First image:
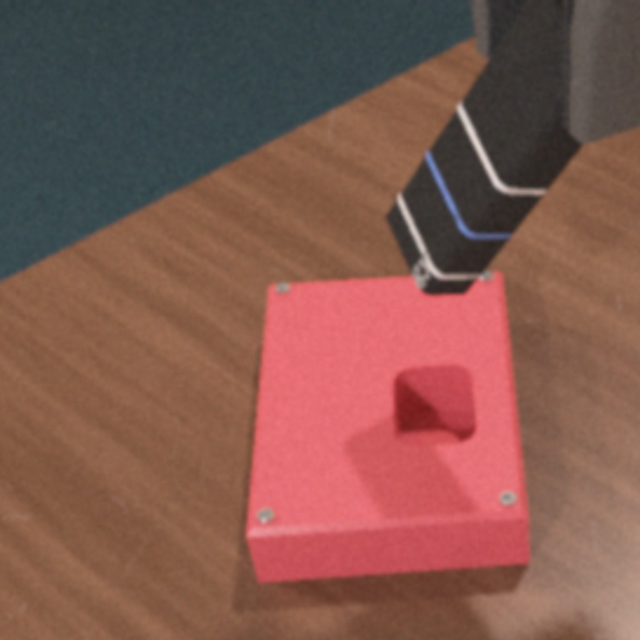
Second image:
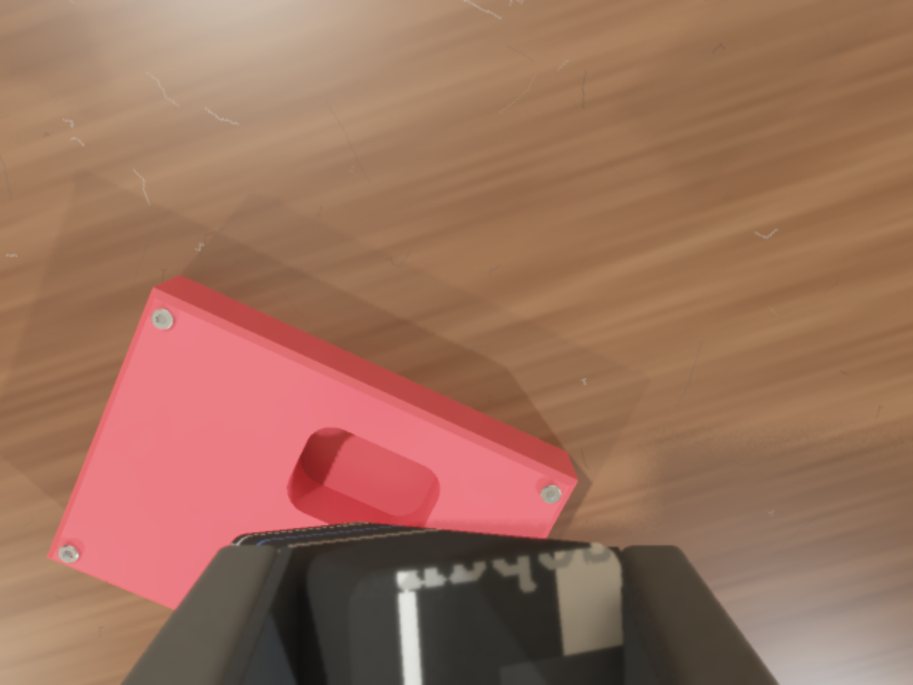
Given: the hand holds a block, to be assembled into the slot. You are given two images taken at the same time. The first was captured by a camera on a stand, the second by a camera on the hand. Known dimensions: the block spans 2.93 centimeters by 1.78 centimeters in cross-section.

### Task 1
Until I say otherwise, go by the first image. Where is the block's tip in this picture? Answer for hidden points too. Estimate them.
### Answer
[426, 254]
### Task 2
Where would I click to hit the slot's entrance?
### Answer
[434, 404]
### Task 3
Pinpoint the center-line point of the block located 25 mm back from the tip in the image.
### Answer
[468, 196]
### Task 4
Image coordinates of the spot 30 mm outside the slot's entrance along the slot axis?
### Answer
[426, 327]
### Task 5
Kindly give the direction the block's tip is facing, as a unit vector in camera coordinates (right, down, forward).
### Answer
[-0.53, 0.45, 0.72]
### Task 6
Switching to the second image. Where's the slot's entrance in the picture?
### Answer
[363, 489]
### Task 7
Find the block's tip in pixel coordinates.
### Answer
[306, 573]
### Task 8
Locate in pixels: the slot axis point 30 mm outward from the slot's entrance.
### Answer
[349, 546]
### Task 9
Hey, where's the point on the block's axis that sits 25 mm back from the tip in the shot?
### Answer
[338, 586]
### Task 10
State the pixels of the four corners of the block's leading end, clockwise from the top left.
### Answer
[229, 537], [373, 522], [378, 608], [232, 630]
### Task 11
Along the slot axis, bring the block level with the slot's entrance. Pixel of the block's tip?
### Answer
[340, 472]
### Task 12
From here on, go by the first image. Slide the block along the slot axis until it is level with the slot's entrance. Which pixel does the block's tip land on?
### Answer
[439, 388]
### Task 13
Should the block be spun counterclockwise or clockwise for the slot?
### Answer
Clockwise
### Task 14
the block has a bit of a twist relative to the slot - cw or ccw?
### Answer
ccw
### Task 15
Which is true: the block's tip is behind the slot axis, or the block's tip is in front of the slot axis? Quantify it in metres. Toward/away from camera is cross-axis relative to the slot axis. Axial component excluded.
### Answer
behind, 0.0072 m
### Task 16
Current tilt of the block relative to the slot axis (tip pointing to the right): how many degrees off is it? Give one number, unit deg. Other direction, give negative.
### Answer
-30
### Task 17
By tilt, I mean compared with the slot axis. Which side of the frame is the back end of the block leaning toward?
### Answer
Right
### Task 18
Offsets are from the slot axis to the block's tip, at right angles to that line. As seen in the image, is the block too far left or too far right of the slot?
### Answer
Too far right
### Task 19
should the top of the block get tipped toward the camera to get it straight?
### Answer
no
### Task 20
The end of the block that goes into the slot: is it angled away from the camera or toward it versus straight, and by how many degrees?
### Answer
Away from the camera, 13°
